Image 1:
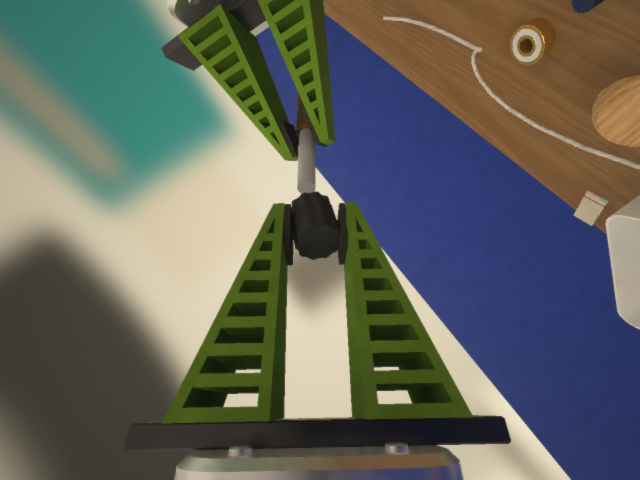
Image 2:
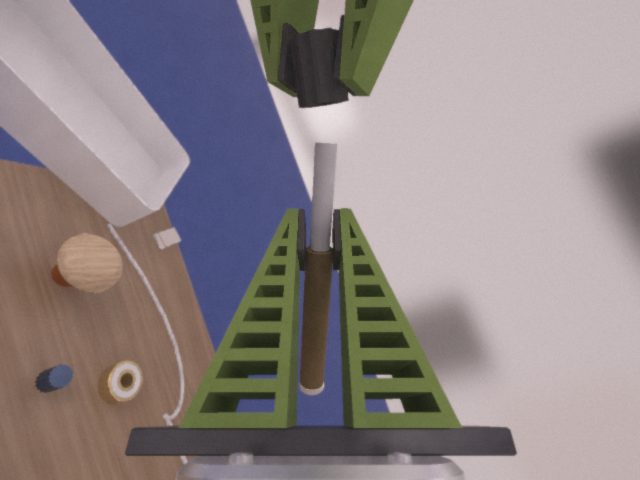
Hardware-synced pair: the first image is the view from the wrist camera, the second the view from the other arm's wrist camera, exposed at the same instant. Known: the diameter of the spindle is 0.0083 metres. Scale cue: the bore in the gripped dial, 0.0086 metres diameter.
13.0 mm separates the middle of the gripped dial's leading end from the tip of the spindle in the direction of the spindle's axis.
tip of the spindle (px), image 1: (306, 187)
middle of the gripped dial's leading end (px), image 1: (310, 209)
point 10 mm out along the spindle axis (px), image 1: (306, 203)
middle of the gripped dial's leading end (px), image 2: (323, 104)
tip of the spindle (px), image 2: (326, 143)
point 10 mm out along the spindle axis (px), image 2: (327, 113)
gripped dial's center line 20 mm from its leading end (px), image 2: (316, 39)
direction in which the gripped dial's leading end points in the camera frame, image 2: [0.14, 0.93, 0.34]
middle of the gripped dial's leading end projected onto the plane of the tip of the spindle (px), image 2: (321, 142)
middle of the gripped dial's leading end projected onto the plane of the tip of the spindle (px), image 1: (310, 187)
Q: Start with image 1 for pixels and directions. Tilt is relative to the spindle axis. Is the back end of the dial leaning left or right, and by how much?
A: Right, 9°
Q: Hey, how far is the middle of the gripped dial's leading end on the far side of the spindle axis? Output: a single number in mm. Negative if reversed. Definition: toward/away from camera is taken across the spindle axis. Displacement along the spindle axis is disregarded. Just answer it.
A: 0
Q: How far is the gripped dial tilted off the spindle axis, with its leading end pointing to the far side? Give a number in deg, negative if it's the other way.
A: 7
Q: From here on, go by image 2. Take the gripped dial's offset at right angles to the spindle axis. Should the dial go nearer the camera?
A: Yes
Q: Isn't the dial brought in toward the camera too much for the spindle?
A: No
